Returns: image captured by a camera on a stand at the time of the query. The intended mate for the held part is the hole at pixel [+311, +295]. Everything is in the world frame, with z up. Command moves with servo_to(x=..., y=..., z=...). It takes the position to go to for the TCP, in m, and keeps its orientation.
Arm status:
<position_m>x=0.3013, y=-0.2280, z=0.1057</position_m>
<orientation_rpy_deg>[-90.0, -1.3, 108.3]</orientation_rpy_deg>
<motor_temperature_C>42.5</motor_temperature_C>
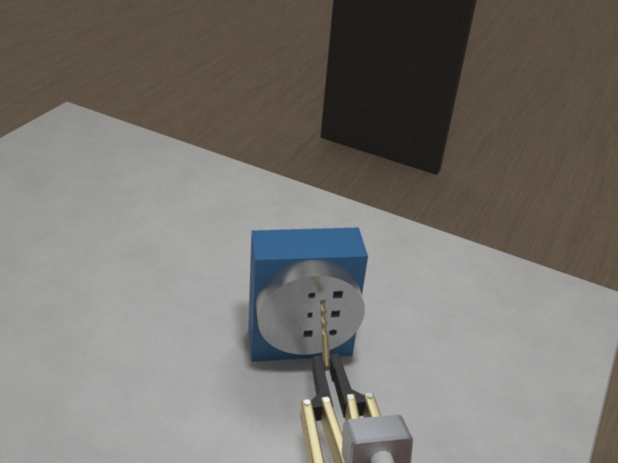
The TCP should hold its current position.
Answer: servo_to(x=0.3013, y=-0.2280, z=0.1057)
